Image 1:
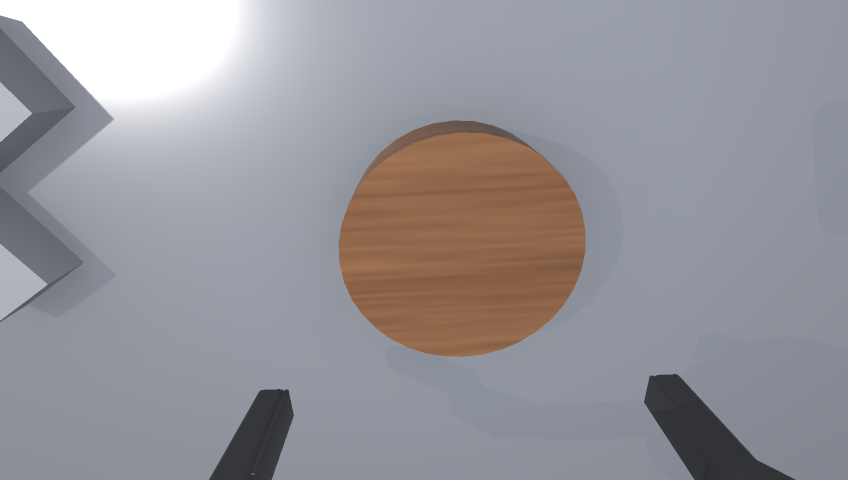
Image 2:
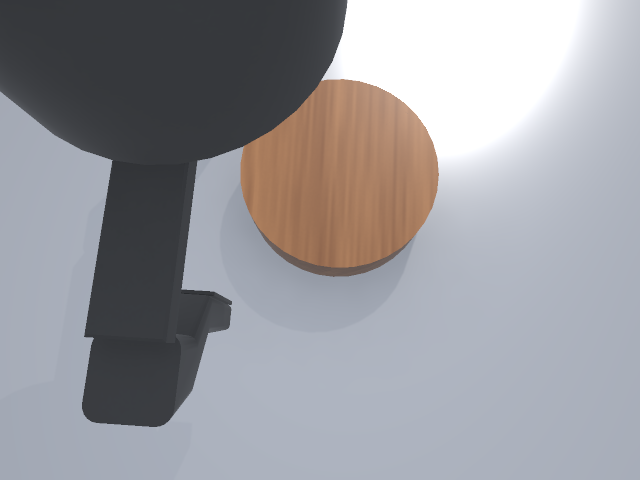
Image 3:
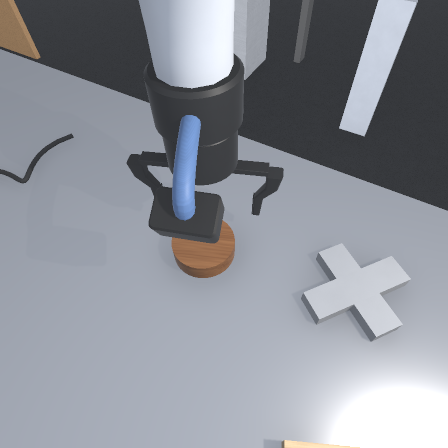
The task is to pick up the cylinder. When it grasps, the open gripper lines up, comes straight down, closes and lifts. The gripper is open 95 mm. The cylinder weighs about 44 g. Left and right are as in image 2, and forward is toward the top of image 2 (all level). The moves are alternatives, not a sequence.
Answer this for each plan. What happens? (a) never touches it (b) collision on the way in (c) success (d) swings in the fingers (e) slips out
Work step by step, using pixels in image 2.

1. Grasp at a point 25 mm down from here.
Open fingertips: (231, 306) and (257, 51)
Their height above the table: 12 mm
Way in: clear.
The fingers overlap it by 9 mm from their tips.
They meet a corner or a slope.
That's too steep for friction to hold.
Answer: e

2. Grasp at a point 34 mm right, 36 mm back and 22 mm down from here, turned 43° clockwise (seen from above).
Open fingertips: (235, 373) and (440, 178)
Their height above the table: 15 mm
Way in: a finger hits the cylinder at (436, 163).
Answer: b

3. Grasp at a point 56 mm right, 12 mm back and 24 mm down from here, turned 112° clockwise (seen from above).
Open fingertips: (283, 149) and (534, 263)
Their height above the table: 13 mm
Way in: a finger hits the cylinder at (275, 151).
Answer: b

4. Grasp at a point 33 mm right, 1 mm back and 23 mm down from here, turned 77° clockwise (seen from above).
Open fingertips: (202, 194) and (470, 155)
Their height above the table: 14 mm
Way in: clear.
The fingers overlap it by 7 mm from their tips.
Width at the pads: 66 mm
Once gripped, the pads press on it head-on.
Weight: about 44 g
Center of mass: (338, 179), 2 mm horizontally from the middle of where it's gripped
The pads can hold that.
Answer: c

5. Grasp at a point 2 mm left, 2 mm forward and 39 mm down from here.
Open fingertips: (233, 305) and (257, 67)
Their height above the table: -2 mm
Way in: a finger hits the table at (244, 307).
Answer: b

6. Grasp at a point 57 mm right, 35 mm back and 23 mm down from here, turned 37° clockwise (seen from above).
Open fingertips: (318, 381) and (496, 169)
Their height above the table: 14 mm
Way in: clear.
Between the pads: nothing. They close 2 mm to the side of it.
Answer: a
